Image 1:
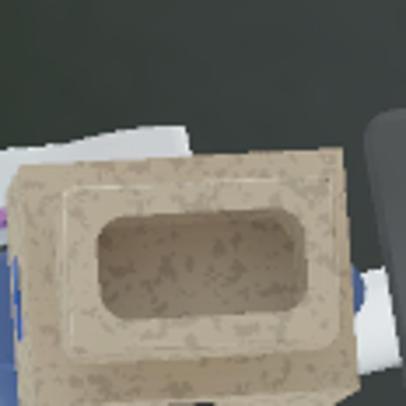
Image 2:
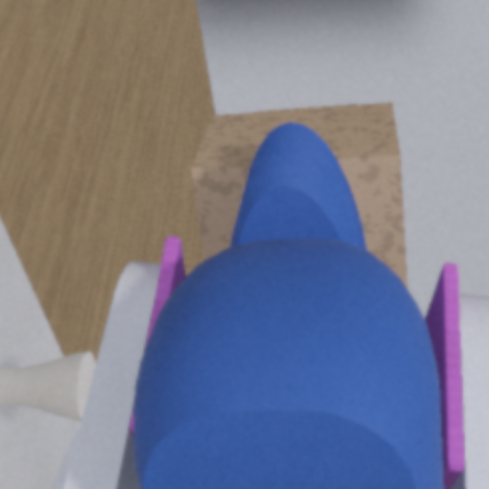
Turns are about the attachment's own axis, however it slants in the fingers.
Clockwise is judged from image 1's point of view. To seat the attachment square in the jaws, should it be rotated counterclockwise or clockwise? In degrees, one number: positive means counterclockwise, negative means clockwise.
9
